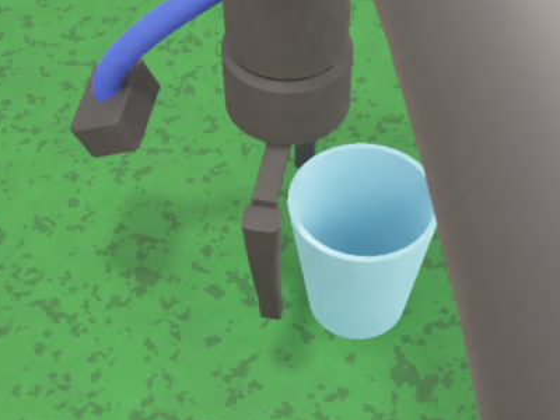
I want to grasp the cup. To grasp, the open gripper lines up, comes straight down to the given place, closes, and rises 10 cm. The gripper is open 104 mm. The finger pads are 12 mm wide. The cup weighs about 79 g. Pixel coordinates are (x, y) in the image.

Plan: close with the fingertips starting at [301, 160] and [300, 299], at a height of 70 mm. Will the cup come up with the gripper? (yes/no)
no
